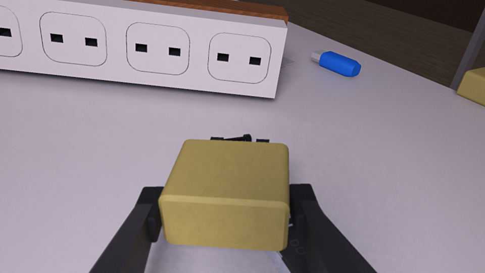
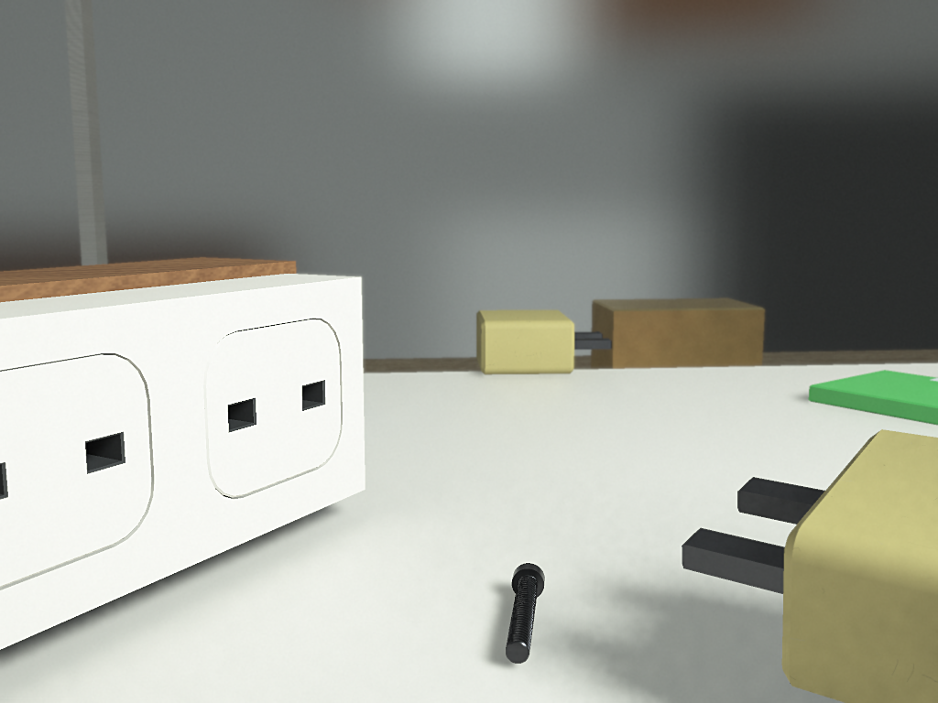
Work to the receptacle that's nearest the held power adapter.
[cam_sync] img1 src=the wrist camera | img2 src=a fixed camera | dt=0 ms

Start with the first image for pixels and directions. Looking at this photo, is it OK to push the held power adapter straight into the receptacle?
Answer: Not yet. Tilt the held power adapter's rear end 7° to the right, pivoting on its tip. Twist it 8° clockwise, as seen from its rear end. Move the held power adapter 0.0010 m to the right and 0.0090 m toward the viewer. Then guide it straight in.
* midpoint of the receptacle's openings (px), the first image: (239, 59)
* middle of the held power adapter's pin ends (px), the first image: (240, 141)
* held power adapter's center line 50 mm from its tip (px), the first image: (226, 211)
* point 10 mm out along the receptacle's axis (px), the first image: (239, 64)
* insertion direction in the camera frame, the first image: [-0.02, -0.51, 0.86]
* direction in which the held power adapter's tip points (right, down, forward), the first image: [0.10, -0.51, 0.85]
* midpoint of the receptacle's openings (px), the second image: (279, 404)
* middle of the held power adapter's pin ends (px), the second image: (717, 519)
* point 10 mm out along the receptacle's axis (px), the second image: (317, 409)
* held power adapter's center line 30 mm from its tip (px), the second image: (918, 563)
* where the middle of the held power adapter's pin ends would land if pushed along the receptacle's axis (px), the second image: (282, 446)
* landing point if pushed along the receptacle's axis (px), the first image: (238, 71)
